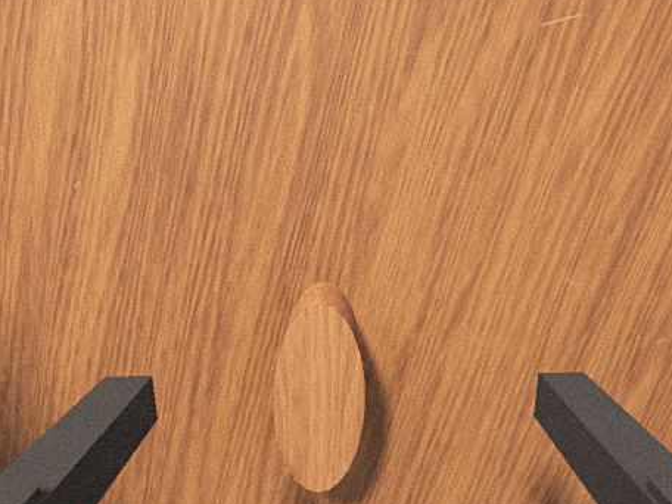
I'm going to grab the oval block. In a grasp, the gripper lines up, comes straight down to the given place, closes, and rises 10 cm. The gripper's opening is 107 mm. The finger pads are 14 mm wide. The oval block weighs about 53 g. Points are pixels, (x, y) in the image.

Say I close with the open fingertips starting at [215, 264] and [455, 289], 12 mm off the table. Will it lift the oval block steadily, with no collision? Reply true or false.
false
